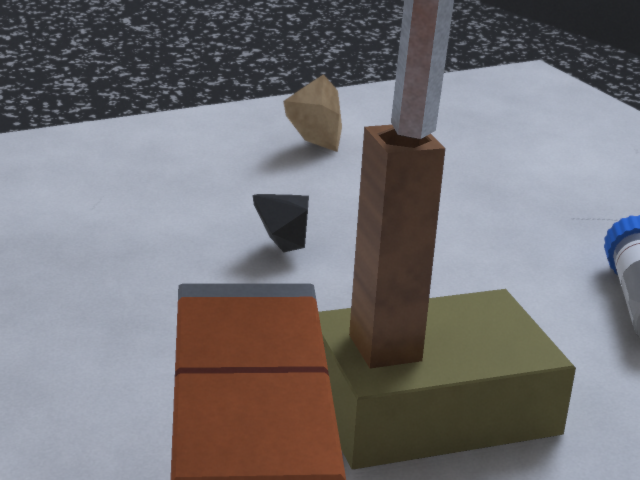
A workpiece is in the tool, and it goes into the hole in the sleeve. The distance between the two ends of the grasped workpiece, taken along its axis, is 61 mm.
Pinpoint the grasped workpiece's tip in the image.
(412, 128)
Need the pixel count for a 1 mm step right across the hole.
5.1
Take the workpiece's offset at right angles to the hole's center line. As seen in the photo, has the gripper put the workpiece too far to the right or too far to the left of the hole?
It has put it too far to the right.
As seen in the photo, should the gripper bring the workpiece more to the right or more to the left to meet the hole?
It should bring it more to the left.
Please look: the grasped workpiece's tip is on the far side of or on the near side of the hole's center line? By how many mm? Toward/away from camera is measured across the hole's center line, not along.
near side, 4 mm
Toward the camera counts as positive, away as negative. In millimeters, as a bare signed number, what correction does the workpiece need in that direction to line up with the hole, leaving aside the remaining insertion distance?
-4
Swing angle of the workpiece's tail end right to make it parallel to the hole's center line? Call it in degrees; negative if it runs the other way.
-1
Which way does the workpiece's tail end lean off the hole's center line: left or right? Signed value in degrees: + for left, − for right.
-1
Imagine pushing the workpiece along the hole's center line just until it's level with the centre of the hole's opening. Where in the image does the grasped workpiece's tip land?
(411, 144)
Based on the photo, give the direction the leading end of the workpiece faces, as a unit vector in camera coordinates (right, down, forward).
[-0.06, 0.78, 0.62]
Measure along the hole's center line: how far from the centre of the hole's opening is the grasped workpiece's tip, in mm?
3 mm
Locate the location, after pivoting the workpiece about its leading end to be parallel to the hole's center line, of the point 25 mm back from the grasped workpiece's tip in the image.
(424, 1)
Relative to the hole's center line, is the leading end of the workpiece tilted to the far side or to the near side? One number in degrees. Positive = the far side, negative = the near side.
10
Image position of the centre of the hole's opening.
(404, 137)
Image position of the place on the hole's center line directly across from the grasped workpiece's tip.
(405, 121)
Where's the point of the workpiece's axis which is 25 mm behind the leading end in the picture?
(427, 10)
